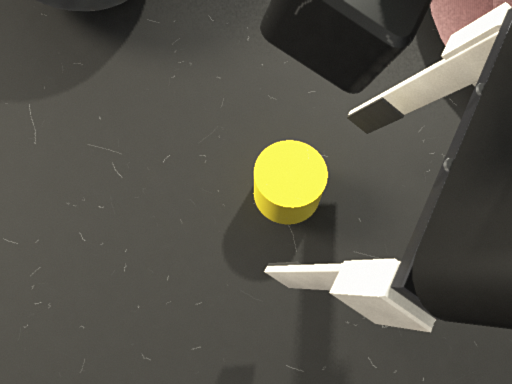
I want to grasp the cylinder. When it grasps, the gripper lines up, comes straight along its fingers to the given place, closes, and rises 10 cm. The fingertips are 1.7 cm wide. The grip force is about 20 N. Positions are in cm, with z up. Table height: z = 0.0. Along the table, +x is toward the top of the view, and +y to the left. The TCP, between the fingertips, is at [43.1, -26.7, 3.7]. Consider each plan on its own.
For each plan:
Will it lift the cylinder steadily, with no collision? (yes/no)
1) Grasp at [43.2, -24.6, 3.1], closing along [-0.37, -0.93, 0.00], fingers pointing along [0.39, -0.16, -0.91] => no
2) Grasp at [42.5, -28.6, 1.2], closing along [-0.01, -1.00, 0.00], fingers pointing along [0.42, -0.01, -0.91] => no
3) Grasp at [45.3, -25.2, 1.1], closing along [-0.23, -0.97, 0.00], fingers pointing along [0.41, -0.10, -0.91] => yes
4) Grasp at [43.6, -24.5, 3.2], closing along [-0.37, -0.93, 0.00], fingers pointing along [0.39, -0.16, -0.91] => no
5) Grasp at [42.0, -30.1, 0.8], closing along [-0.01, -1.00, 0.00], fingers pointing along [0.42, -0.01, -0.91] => no
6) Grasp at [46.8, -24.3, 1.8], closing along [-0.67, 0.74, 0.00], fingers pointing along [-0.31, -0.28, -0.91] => no
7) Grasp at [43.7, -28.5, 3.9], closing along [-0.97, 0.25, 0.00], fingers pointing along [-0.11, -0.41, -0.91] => no
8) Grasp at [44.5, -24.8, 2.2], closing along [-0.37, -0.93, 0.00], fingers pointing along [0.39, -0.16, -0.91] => yes
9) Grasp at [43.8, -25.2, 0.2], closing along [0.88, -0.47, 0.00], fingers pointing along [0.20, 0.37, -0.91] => no
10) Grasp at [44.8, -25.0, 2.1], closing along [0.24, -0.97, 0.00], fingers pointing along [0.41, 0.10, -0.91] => yes
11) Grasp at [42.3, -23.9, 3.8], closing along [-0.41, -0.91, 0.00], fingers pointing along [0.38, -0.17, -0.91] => no
